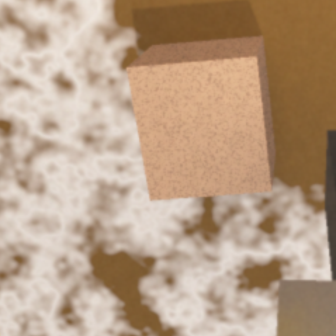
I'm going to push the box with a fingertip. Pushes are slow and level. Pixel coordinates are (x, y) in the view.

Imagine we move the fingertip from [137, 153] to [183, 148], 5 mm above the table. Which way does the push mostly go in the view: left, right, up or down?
right

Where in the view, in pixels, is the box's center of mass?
[208, 114]

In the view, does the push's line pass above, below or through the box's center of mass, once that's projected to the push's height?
Below it

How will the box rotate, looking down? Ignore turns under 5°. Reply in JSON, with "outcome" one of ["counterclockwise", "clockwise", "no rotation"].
{"outcome": "counterclockwise"}
